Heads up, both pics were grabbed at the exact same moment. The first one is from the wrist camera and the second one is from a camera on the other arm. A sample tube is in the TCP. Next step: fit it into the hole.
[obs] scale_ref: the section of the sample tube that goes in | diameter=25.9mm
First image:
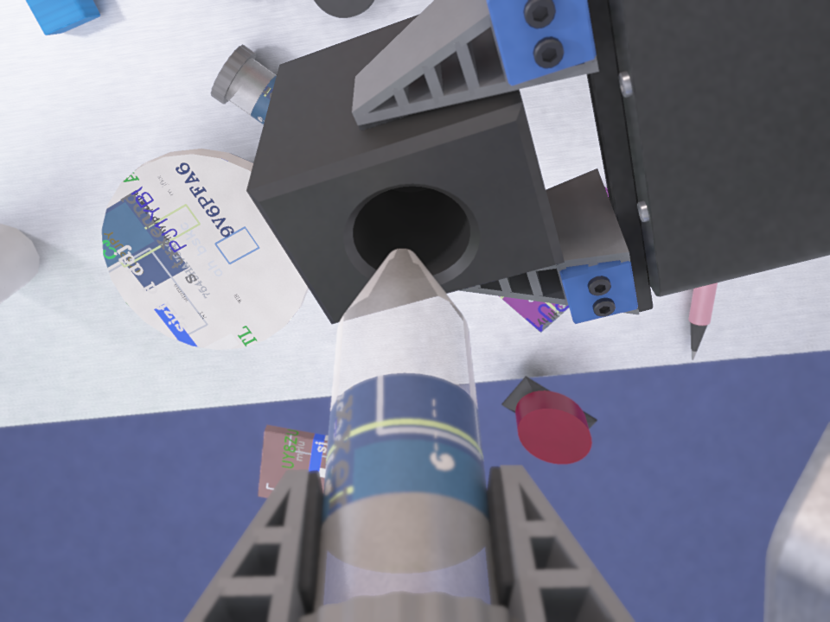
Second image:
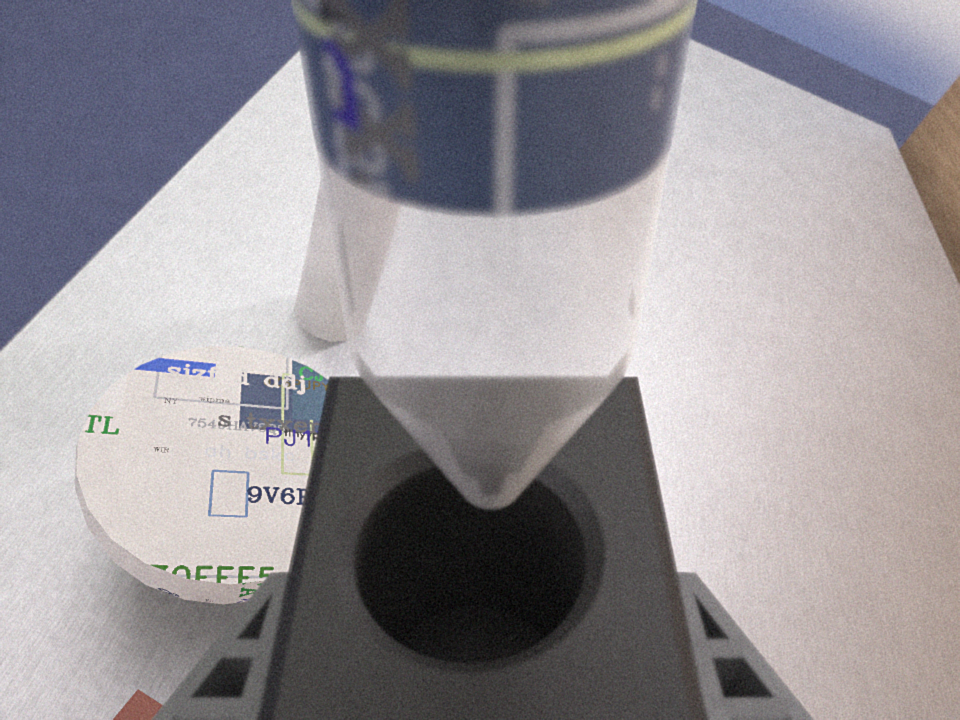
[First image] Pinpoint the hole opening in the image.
(411, 240)
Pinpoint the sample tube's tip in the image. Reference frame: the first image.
(402, 259)
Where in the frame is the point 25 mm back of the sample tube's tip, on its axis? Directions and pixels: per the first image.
(403, 344)
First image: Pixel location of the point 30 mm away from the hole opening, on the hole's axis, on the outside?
(414, 335)
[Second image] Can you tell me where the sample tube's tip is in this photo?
(490, 484)
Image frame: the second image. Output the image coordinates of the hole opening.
(469, 542)
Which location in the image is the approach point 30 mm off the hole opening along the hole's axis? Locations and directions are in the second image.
(465, 352)
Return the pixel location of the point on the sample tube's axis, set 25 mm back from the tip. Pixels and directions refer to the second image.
(491, 309)
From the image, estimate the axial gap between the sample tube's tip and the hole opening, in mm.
9
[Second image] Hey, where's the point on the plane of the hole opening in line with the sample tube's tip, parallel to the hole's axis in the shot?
(490, 530)
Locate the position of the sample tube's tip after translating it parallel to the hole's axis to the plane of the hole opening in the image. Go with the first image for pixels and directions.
(401, 235)
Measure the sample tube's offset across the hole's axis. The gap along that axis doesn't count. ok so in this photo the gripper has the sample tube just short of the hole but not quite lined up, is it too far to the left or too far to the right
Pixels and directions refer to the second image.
too far to the right
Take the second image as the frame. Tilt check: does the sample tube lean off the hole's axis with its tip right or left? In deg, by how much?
0°
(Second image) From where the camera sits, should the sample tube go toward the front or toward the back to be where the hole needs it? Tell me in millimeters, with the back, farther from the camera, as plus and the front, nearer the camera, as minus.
-2 mm
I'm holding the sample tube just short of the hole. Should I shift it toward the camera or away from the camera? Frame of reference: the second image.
I should shift it toward the camera.
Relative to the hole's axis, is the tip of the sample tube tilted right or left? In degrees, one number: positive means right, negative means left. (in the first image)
0
